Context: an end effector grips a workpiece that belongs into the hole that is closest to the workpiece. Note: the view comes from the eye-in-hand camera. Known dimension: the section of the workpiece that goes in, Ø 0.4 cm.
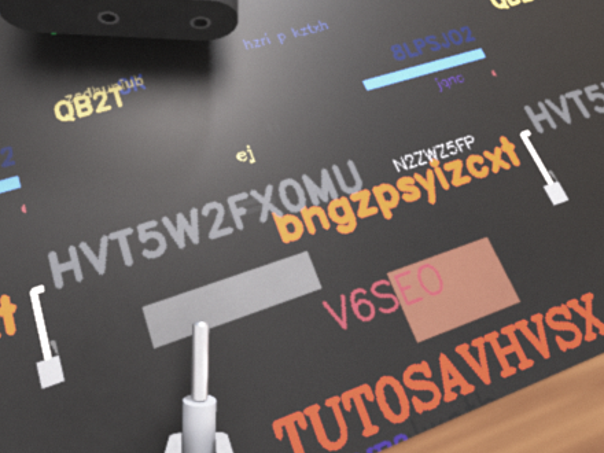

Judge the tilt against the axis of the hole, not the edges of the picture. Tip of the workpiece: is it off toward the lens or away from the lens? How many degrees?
Toward the lens, 15°
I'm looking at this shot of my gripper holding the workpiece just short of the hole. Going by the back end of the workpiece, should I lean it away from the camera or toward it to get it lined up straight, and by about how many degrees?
Toward the camera, 15°
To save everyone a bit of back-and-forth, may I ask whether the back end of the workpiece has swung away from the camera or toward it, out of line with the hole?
Away
